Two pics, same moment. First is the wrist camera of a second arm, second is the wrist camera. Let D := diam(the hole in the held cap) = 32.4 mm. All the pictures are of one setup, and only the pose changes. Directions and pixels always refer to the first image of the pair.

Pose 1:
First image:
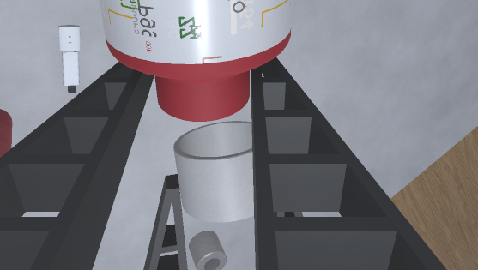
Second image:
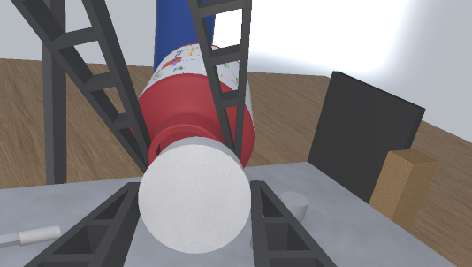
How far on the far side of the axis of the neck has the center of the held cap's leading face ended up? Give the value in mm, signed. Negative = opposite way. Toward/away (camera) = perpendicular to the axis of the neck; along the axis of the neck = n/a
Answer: 1.4
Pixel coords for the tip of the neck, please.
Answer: [204, 96]

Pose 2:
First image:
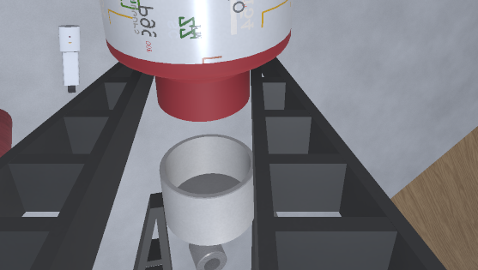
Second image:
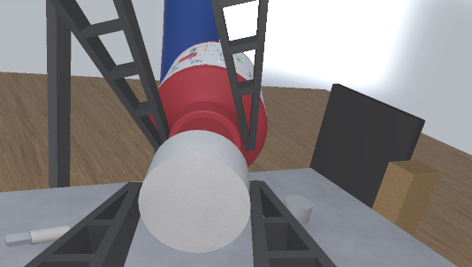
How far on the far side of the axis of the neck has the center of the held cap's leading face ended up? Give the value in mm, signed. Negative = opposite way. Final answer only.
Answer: 0.0
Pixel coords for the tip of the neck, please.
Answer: [204, 96]

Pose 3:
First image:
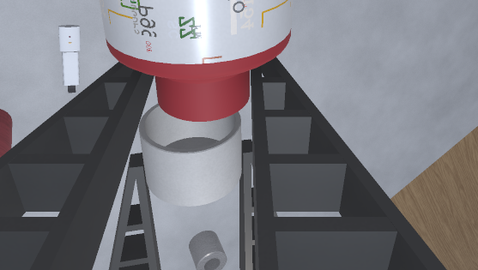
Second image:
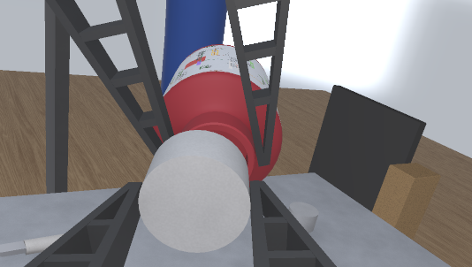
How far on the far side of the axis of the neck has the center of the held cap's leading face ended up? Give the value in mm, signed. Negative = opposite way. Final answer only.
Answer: 1.0
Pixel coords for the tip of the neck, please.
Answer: [204, 96]

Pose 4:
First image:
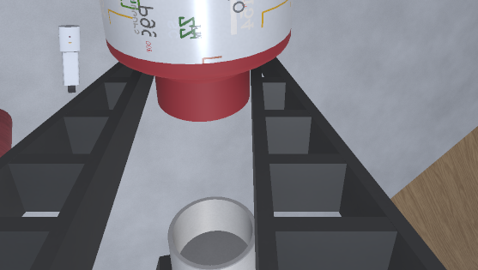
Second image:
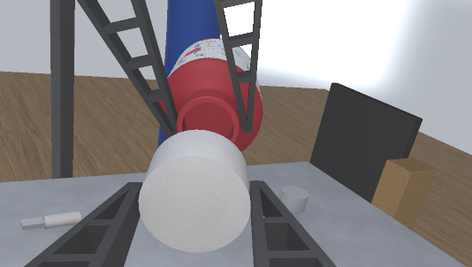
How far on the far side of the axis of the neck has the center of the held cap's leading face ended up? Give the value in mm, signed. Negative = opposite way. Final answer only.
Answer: -3.1
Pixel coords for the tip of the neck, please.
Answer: [204, 96]

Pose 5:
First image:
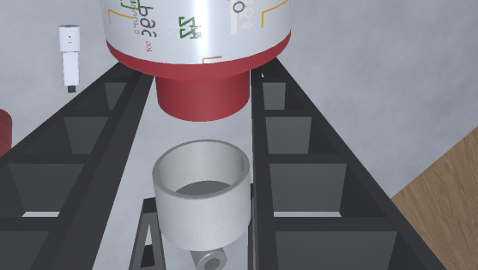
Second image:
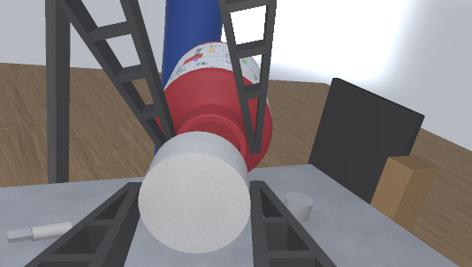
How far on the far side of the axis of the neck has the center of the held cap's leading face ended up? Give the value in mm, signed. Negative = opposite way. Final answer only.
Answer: -1.4
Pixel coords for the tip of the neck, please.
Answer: [204, 96]

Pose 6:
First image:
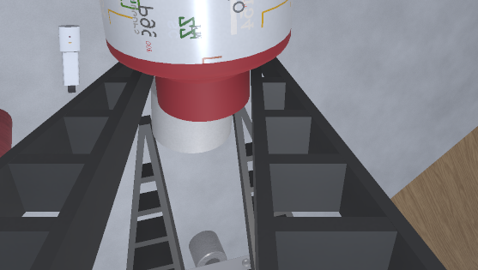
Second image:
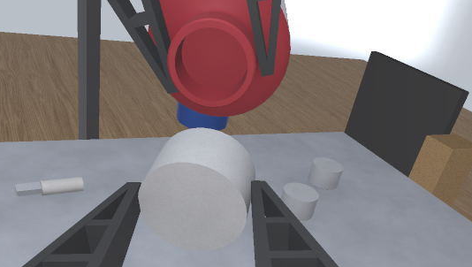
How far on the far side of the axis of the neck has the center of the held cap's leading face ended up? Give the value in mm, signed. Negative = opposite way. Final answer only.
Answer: 34.6
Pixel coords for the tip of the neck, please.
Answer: [204, 96]
